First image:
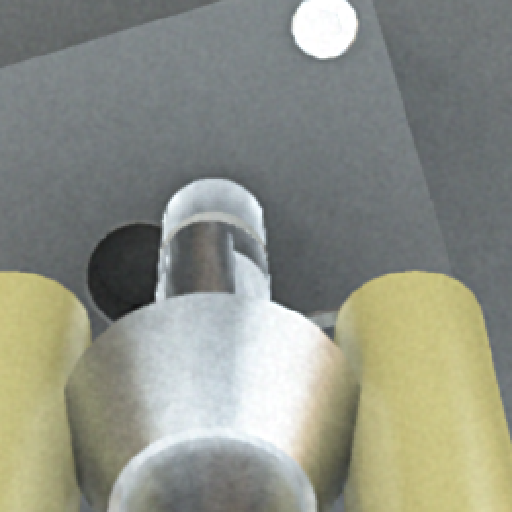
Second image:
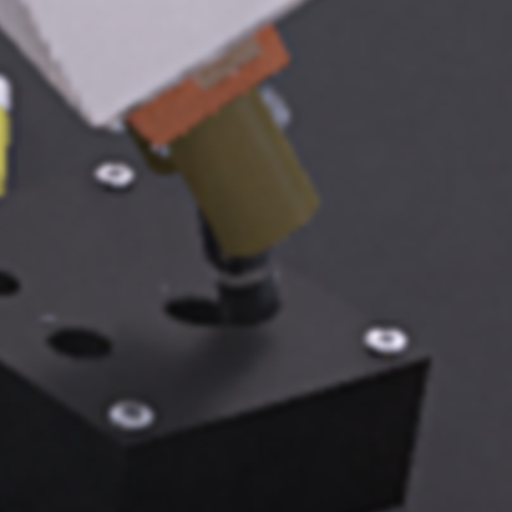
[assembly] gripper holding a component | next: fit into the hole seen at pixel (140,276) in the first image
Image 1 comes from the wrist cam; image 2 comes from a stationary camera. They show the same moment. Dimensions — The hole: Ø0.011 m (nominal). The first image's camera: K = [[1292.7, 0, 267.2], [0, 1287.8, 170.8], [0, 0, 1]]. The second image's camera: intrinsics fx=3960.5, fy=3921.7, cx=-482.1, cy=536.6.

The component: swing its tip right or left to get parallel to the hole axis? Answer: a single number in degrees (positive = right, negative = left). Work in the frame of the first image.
-1
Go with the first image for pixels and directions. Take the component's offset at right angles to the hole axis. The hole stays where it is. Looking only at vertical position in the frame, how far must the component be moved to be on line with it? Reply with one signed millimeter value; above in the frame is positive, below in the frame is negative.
-5.9 mm
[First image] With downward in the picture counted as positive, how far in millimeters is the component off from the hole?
-5.9 mm
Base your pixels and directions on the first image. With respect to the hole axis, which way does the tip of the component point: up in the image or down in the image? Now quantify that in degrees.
17° up
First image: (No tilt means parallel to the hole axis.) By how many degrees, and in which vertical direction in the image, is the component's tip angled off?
17° up
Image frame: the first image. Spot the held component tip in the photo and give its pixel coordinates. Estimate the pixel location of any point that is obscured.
(213, 222)
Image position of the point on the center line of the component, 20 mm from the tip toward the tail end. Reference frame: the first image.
(213, 319)
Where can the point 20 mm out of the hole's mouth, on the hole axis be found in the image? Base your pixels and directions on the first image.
(131, 316)
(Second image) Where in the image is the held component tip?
(250, 311)
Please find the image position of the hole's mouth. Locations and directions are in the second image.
(197, 310)
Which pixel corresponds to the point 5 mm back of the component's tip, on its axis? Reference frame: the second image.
(246, 286)
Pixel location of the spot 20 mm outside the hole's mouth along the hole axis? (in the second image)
(213, 204)
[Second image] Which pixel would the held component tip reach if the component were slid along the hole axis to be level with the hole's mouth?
(248, 327)
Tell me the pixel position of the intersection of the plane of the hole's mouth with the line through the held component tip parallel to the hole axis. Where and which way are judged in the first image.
(213, 218)
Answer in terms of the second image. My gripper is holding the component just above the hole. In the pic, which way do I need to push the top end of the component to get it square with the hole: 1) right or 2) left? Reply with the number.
1
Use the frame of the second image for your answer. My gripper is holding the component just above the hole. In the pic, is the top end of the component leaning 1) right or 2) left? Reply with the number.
2
